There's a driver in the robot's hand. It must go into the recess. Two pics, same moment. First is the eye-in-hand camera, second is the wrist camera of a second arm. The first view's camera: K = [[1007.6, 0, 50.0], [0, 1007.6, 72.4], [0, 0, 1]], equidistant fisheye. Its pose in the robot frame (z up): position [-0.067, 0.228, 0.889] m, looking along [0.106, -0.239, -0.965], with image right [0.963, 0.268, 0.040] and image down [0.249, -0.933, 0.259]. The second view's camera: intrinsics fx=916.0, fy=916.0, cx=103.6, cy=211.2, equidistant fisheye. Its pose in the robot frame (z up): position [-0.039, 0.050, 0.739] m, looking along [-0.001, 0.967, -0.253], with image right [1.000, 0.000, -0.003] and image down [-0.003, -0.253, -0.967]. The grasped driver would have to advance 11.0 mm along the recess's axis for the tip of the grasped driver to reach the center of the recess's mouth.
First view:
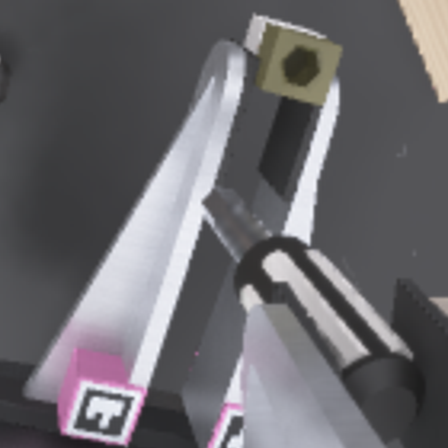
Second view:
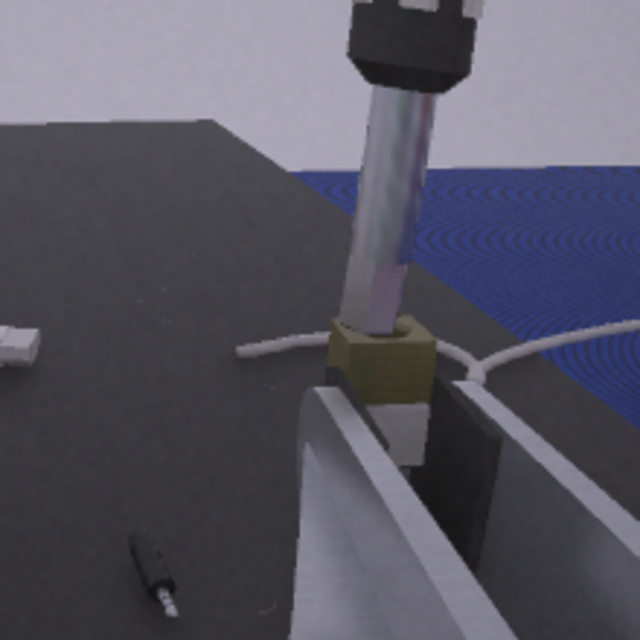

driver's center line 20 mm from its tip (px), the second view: (391, 180)
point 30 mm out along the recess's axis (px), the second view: (394, 155)
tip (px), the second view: (366, 326)
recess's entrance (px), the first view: (302, 68)
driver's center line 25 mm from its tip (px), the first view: (257, 252)
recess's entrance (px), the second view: (382, 329)
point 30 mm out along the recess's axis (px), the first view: (348, 99)
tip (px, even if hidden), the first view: (218, 203)
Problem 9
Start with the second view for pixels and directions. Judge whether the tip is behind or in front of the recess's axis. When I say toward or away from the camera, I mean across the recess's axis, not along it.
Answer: in front
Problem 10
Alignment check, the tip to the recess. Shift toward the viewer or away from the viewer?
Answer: away
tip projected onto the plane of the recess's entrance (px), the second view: (359, 402)
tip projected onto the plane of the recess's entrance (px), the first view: (208, 187)
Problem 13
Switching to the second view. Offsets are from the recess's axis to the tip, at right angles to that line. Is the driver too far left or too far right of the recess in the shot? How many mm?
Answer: Left, 2.5 mm
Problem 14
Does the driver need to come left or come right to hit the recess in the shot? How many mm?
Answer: Right, 2.5 mm
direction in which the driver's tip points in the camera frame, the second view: [-0.10, 0.97, 0.23]
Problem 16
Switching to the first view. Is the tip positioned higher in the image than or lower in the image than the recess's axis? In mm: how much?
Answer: 26.7 mm lower
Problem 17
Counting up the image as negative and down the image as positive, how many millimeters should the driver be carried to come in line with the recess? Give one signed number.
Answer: -26.7 mm
